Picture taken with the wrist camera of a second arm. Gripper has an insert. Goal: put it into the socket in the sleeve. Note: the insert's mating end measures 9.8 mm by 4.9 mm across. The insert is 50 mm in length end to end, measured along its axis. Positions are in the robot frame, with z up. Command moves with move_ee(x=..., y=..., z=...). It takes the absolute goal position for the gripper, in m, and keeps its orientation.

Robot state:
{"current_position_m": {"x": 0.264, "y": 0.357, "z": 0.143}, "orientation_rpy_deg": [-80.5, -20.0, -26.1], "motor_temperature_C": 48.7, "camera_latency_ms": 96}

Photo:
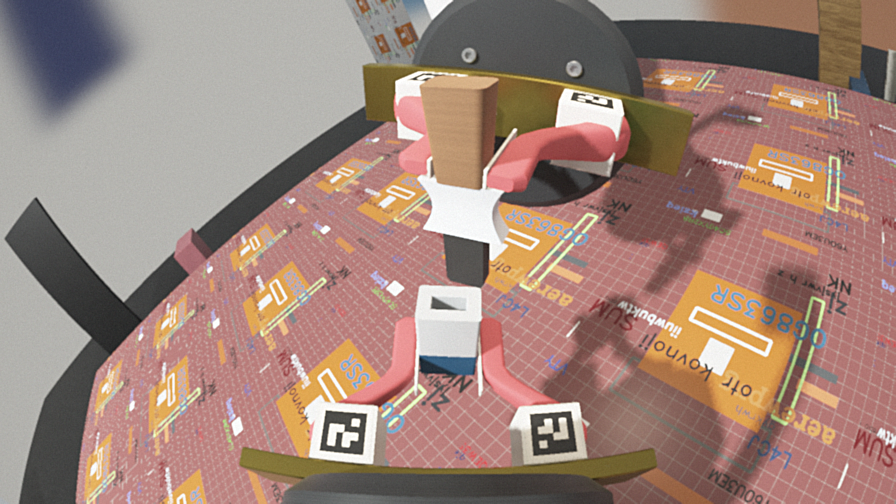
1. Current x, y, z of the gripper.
{"x": 0.264, "y": 0.357, "z": 0.143}
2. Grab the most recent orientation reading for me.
[-80.5, -20.0, -26.1]
